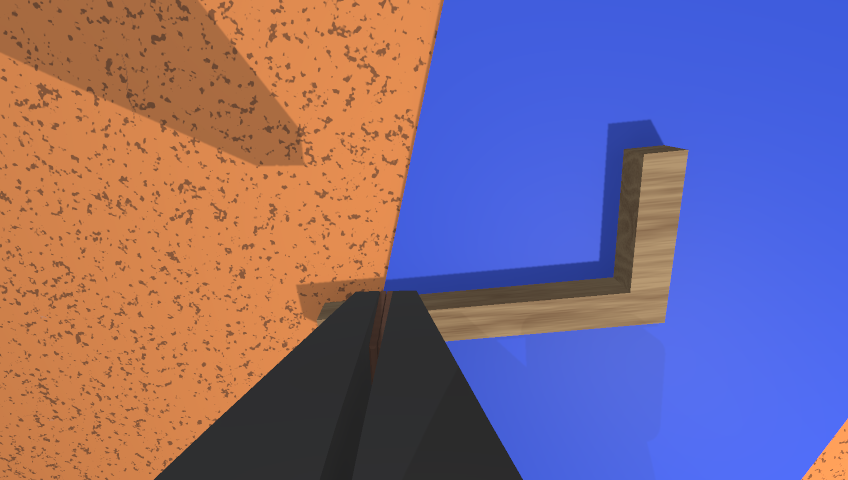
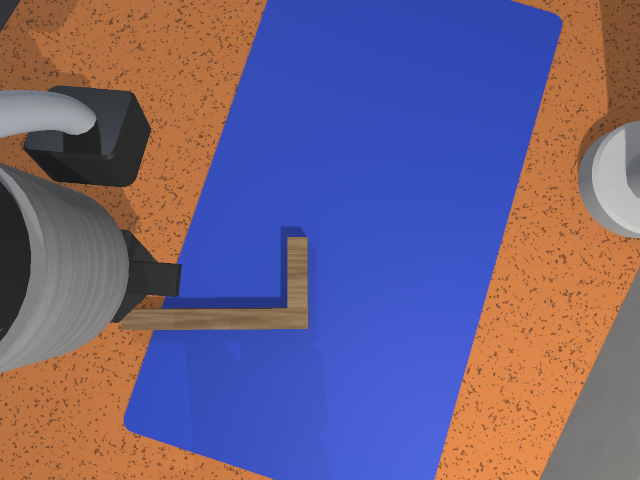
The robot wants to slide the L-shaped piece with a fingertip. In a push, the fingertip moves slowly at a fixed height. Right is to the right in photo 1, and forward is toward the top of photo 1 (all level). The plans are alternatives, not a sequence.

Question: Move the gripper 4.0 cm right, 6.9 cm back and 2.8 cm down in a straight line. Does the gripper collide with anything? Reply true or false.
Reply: false

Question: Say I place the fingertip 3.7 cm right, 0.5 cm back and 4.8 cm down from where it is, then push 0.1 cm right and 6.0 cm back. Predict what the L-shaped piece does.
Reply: It slides, and turns counterclockwise by about 20° (seen from above).

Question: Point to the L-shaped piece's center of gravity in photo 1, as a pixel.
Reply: [530, 288]

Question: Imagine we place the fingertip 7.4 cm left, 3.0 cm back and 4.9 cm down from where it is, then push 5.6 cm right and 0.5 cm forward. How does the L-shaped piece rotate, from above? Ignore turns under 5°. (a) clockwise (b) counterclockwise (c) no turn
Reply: c

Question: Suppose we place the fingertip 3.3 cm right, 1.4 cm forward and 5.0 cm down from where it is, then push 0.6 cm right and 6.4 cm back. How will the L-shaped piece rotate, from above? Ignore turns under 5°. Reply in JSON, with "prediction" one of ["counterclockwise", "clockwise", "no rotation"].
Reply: {"prediction": "counterclockwise"}

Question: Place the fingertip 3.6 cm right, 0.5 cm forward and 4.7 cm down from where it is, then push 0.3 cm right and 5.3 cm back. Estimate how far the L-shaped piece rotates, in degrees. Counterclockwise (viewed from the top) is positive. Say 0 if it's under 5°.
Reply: 17

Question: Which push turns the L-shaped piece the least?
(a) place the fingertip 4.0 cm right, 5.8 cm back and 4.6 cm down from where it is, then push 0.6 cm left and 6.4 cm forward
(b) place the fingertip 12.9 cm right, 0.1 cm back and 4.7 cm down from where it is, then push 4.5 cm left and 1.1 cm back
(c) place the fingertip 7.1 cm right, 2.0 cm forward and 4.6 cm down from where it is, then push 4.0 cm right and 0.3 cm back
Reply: (b)

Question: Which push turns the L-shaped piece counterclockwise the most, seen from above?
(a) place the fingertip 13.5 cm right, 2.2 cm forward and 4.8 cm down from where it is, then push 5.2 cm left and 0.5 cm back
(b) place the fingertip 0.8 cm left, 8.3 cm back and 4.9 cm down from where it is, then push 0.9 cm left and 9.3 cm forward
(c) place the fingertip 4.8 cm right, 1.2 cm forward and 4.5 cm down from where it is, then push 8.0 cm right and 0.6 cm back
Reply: (a)

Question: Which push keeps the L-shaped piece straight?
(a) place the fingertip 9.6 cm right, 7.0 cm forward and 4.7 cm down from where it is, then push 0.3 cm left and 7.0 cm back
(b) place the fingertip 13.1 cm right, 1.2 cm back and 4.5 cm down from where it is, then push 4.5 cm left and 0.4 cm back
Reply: (b)
